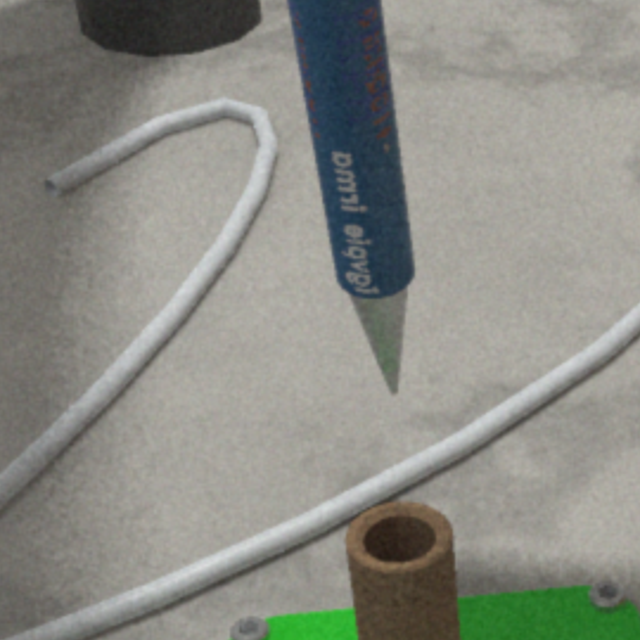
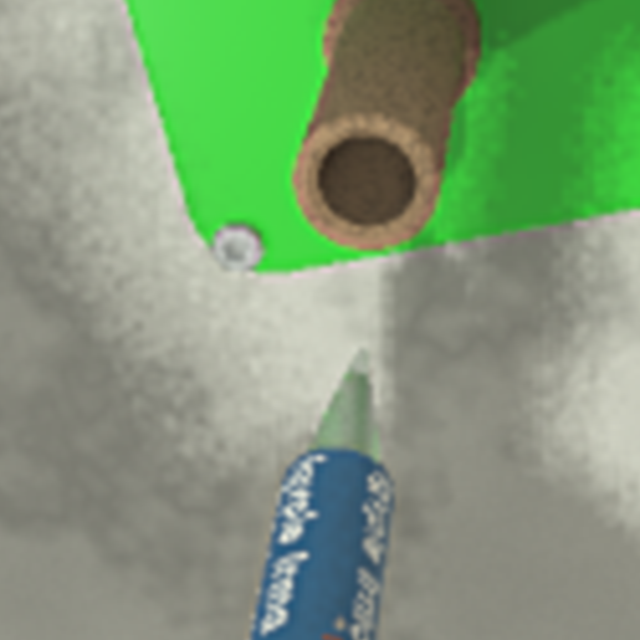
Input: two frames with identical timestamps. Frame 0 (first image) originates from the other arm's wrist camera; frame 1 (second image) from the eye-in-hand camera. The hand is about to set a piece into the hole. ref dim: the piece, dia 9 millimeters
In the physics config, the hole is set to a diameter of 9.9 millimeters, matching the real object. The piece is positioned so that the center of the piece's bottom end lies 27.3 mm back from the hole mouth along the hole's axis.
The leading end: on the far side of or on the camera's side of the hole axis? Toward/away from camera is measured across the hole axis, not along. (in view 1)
Camera's side

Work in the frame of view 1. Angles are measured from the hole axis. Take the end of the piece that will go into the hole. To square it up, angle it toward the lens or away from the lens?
Toward the lens

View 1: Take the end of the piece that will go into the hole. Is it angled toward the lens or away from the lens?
Away from the lens

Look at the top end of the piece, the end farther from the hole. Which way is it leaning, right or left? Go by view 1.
Left

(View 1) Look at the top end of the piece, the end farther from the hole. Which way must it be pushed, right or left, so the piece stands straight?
Right
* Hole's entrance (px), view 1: (399, 534)
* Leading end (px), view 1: (394, 392)
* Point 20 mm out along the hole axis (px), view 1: (387, 416)
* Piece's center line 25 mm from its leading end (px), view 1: (369, 231)
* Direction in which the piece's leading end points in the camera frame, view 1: [0.00, 0.65, 0.76]
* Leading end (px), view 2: (362, 351)
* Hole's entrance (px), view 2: (366, 184)
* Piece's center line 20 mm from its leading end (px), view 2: (337, 498)
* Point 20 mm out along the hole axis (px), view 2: (344, 268)
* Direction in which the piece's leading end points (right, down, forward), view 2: [0.02, -0.54, 0.84]
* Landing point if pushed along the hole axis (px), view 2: (389, 228)
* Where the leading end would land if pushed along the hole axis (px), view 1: (409, 557)
